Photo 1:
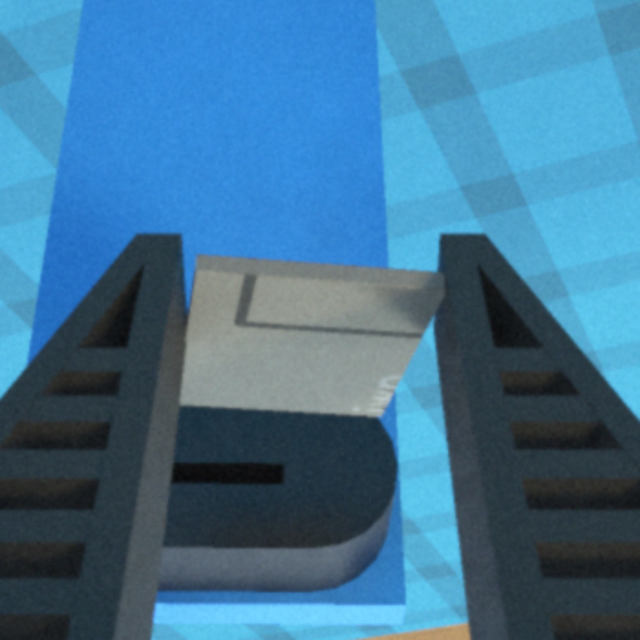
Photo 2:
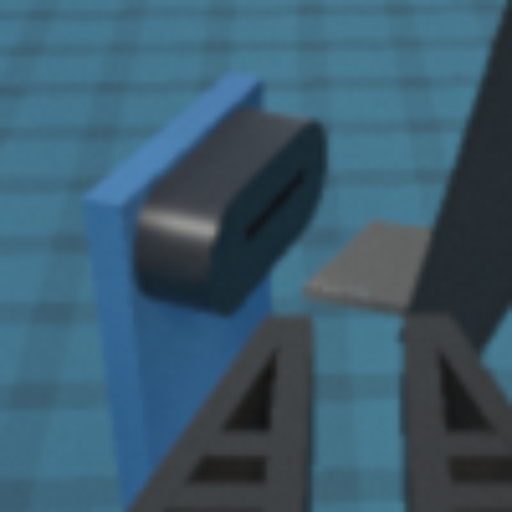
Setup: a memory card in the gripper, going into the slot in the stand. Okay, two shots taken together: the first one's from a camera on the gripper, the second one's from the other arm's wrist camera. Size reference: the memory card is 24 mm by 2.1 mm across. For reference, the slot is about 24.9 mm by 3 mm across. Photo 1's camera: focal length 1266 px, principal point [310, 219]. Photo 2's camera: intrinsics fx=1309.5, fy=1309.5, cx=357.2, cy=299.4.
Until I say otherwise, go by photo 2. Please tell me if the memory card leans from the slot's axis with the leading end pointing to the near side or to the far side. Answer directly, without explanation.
Far side
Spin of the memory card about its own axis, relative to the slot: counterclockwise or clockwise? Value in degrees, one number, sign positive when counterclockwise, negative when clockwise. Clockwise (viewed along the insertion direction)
0
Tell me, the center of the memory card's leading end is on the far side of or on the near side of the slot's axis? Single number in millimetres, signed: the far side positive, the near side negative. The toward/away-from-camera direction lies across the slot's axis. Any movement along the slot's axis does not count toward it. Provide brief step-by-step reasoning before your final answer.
Photo 2: leading end at [339, 257], slot at [276, 203]
Photo 1: leading end at [279, 402], slot at [185, 473]
Let g be the gap along the axis, d the offset away from photo 2's camera, and s the offset downward in photo 2
s ≈ 6.9 mm
In photo 2 it looks 12.0 mm out along the axis: 0.93 g + 0.38 d - 0.01 s = 12.0
In photo 1 it looks 11.7 mm across the axis (right is positive): -0.75 d + 0.67 s = 11.7
Solving: g = 16.8 mm, d = -9.4 mm
So: -9.4
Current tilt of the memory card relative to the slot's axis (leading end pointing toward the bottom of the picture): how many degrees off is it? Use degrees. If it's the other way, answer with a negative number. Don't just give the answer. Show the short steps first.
Leading end at [339, 257]
10 mm back along its center line: [392, 266]
If it were straight, that would be at [395, 269]
The difference has a component of 2.0 px toward the top of the picture
At about 6.09 px/mm, that's 2.0 / 6.09 = 0.3 mm
Its back end leans asin(0.3 / 10) = 2° that way, so its leading end points toward the bottom of the picture
So: 2
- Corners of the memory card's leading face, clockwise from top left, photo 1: [176, 388], [380, 400], [381, 417], [175, 405]
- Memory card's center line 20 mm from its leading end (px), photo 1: [304, 327]
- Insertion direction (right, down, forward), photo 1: [-0.03, 0.61, 0.79]
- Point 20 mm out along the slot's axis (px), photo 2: [381, 224]
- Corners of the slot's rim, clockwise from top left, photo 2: [304, 166], [304, 180], [246, 244], [246, 229]
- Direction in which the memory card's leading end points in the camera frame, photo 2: [-0.87, -0.16, 0.46]
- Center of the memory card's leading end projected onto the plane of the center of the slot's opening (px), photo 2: [248, 238]
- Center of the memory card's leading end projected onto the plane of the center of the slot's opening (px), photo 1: [278, 469]
